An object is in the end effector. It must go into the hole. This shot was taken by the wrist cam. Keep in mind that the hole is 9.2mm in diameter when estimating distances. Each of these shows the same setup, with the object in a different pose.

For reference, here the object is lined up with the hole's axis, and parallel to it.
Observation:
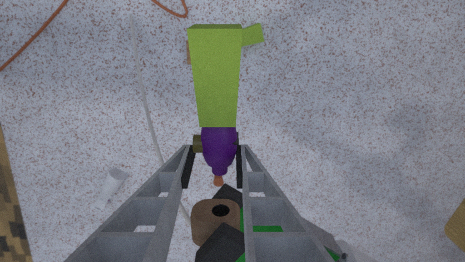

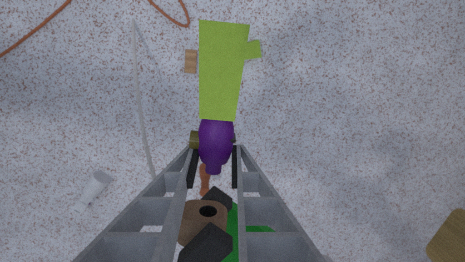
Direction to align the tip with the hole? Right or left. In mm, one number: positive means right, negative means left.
-1.1

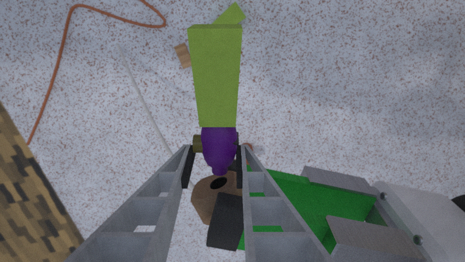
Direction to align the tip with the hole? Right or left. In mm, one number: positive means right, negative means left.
-3.1

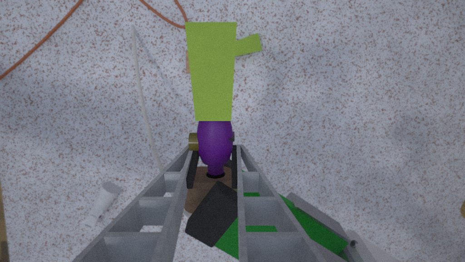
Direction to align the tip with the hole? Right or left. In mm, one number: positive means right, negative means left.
0.0

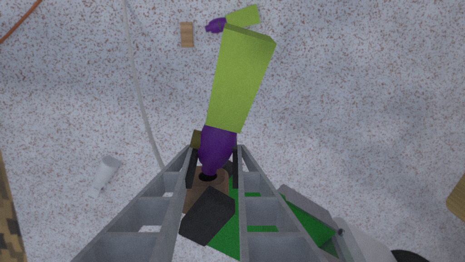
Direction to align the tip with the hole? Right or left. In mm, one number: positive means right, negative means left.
-0.5

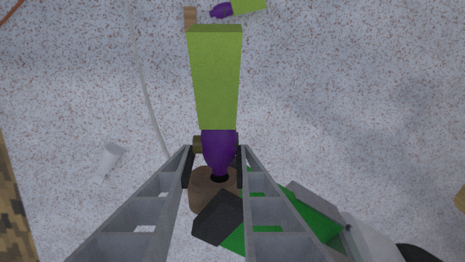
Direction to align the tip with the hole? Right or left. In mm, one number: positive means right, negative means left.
-0.1

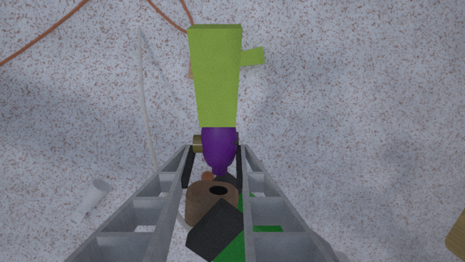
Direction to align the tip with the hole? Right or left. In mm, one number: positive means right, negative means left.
0.2

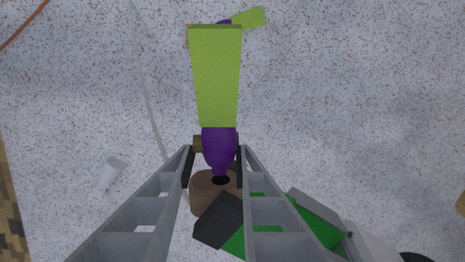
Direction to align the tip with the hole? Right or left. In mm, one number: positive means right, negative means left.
0.4
